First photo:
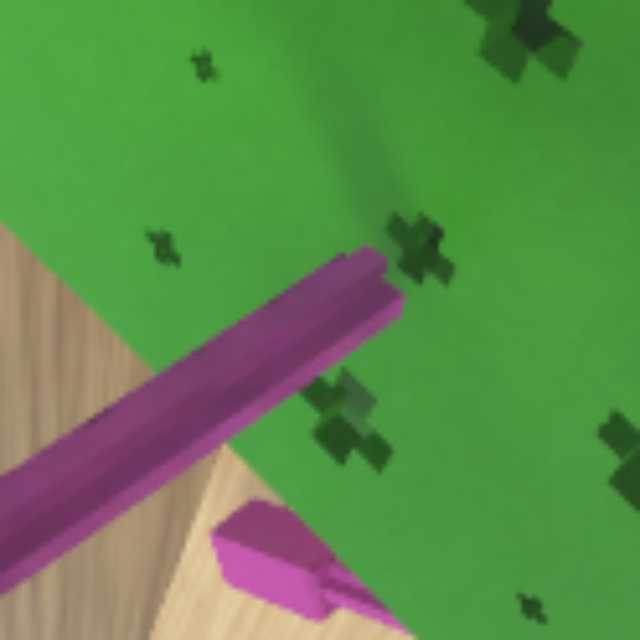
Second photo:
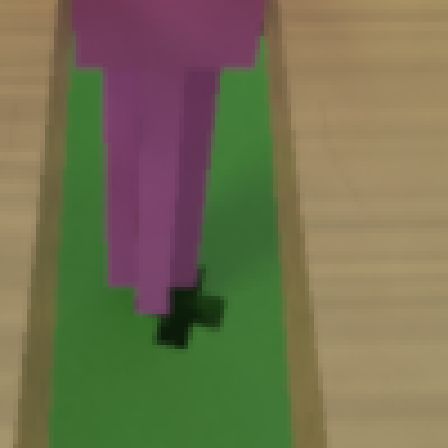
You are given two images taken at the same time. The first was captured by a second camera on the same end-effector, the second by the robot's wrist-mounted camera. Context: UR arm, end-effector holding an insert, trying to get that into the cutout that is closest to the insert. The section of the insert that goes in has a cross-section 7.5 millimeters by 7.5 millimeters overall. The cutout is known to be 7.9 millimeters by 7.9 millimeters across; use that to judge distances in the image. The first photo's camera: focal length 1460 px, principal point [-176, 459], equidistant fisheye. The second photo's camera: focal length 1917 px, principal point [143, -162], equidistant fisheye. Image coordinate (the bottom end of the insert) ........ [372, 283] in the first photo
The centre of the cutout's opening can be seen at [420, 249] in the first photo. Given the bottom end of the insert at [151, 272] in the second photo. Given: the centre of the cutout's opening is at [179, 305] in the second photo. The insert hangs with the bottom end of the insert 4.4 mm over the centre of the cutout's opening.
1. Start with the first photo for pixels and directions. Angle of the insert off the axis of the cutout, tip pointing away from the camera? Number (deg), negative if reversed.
1

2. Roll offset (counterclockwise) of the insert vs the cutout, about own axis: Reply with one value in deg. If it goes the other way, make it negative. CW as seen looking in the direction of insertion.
13

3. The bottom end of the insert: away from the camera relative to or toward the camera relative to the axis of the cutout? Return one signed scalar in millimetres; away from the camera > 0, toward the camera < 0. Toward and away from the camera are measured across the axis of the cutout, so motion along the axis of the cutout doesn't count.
3.0
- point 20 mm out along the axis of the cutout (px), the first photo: [270, 359]
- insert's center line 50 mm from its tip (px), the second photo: [162, 30]
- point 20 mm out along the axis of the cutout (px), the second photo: [180, 235]
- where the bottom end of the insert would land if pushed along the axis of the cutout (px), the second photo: [151, 286]
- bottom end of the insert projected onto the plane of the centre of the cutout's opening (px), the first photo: [402, 260]

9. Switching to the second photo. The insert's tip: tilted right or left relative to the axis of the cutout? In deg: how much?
left, 1 deg
